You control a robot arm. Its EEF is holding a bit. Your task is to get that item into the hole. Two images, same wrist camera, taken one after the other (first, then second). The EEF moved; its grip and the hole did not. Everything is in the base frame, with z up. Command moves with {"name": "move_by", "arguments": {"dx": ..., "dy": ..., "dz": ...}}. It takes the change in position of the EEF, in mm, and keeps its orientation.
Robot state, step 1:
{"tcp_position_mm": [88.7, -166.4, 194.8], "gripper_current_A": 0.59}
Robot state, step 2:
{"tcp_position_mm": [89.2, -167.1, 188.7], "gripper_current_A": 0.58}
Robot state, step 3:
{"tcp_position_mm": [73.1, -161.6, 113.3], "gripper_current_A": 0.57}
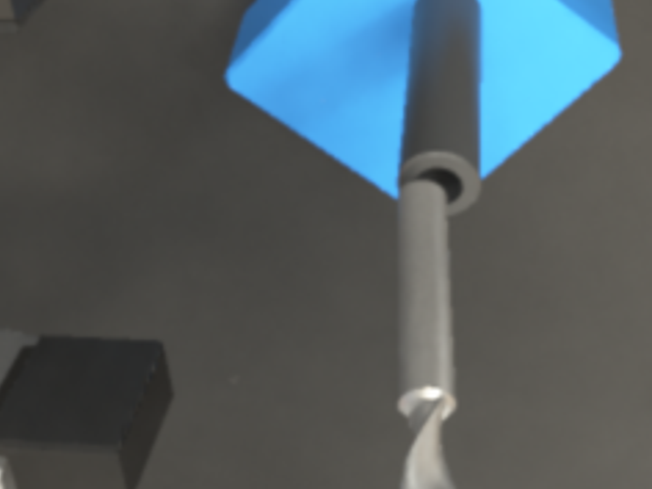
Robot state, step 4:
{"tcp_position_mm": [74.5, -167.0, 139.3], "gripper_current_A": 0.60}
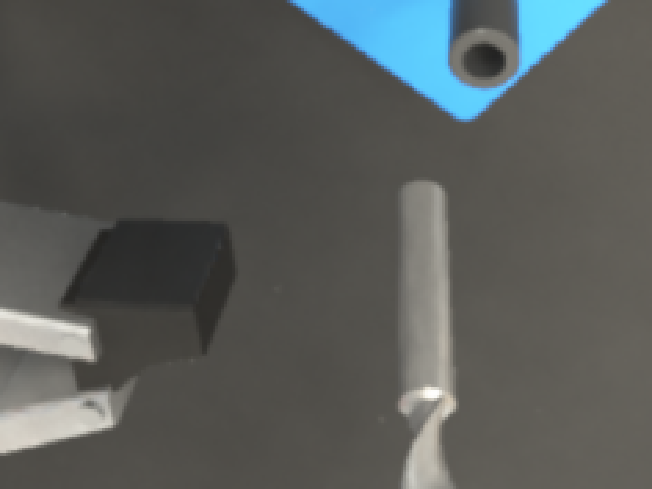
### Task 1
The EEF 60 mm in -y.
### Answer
{"name": "move_by", "arguments": {"dx": 0.0, "dy": -60.0, "dz": 0.0}}
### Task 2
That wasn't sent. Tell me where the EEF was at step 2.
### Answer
[89.2, -167.1, 188.7]
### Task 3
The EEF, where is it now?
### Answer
[74.5, -167.0, 139.3]
